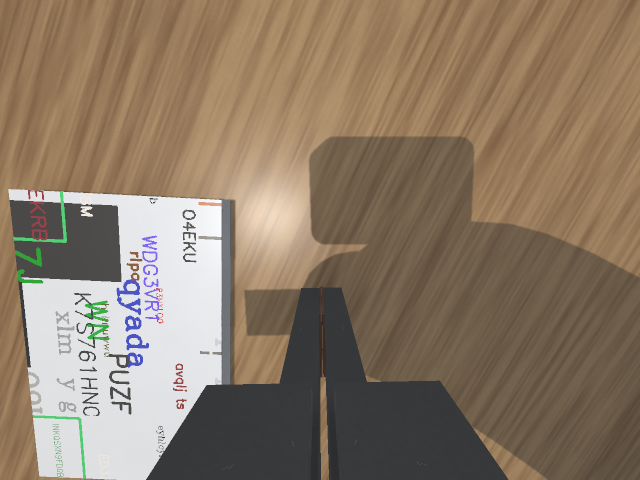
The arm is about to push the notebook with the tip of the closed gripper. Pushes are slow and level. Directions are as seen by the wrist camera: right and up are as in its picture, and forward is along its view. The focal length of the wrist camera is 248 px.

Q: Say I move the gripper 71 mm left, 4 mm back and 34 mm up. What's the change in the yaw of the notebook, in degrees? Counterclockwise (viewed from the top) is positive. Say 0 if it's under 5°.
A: 25

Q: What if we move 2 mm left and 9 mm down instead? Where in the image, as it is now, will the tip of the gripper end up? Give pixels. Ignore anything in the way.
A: (317, 331)
